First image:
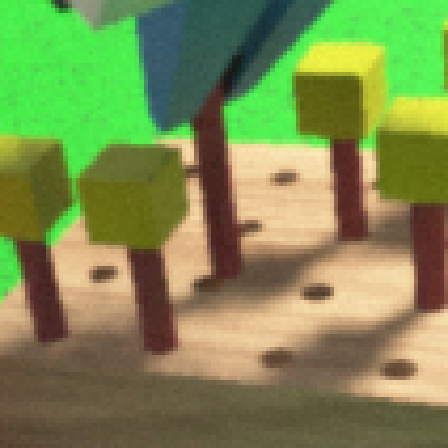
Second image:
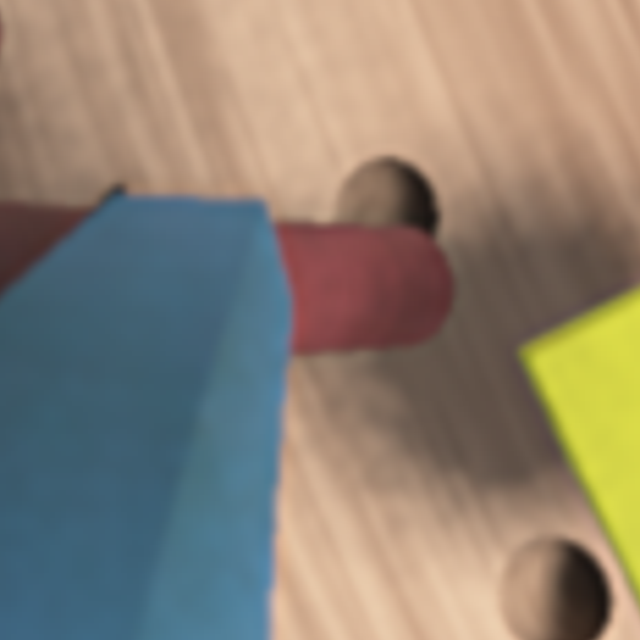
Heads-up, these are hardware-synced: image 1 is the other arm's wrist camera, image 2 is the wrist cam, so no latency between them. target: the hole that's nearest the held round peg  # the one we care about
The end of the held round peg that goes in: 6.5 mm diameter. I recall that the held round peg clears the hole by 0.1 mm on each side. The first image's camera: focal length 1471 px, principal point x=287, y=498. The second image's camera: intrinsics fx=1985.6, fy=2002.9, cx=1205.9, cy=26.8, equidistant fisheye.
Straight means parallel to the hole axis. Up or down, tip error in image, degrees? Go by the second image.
Up 3°

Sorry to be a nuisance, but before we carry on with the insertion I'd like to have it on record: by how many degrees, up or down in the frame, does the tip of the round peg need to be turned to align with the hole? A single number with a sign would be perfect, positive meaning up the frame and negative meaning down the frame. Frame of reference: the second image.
-3°

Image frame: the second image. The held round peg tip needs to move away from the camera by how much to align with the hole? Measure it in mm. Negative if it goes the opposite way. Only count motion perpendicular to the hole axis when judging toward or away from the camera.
3

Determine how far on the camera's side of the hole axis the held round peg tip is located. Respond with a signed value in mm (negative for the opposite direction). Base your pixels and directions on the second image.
3

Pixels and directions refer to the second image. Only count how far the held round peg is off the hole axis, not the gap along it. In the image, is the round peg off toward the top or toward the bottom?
Bottom

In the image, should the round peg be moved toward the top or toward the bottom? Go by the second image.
Top
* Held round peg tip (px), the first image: x=227, y=272
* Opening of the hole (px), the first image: x=207, y=283
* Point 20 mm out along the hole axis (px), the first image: x=192, y=190
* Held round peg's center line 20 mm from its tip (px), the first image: x=215, y=180
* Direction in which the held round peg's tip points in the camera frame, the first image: [0.09, 0.75, 0.65]
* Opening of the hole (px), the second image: x=385, y=217
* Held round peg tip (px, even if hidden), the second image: x=404, y=287
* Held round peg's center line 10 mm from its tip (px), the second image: x=323, y=288
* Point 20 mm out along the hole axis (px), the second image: x=219, y=184
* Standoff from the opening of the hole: 3 mm
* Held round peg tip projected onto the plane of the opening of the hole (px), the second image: x=422, y=289
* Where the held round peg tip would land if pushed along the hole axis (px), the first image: x=229, y=284
